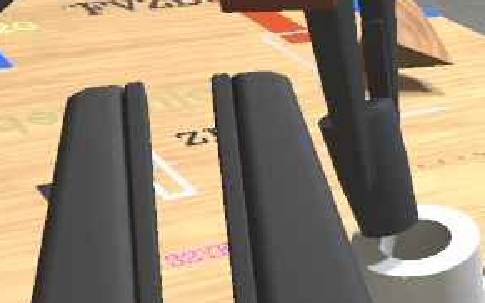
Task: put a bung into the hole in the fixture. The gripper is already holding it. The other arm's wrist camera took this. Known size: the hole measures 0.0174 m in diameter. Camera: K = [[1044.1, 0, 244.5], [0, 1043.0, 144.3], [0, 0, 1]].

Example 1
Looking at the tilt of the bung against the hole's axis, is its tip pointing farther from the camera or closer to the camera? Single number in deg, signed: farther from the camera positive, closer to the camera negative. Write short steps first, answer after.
Tip at (389, 225)
10 mm back along its center line: (378, 186)
If it were straight, that would be at (385, 188)
The difference has a component of 4.5 px farther from the camera
At about 2.21 px/mm, that's 4.5 / 2.21 = 2.0 mm
Its rear end leans asin(2.0 / 10) = 12° that way, so its tip points closer to the camera
So: -12

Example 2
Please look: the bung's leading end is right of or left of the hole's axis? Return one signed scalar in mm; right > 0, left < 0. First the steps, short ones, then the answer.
Tip at (389, 225), hole at (414, 238)
Gap along the axis ≈ 4.9 mm
Pushed straight in, it lands at (392, 242)
Its miss has a component of 22.1 px left
Scale that way ≈ 4.28 px/mm
Offset = 22.1 / 4.28 = 5.2 mm
So: -5.2

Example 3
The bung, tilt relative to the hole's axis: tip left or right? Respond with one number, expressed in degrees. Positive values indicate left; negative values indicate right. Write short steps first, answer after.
Tip at (389, 225)
10 mm back along its center line: (378, 186)
If it were straight, that would be at (385, 188)
The difference has a component of 6.7 px left
At about 4.37 px/mm, that's 6.7 / 4.37 = 1.5 mm
Its rear end leans asin(1.5 / 10) = 9° that way, so its tip points right
So: -9

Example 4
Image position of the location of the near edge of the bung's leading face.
(390, 236)

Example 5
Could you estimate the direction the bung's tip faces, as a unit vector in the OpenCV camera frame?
[0.31, 0.92, 0.24]

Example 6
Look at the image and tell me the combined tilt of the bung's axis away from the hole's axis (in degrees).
15°
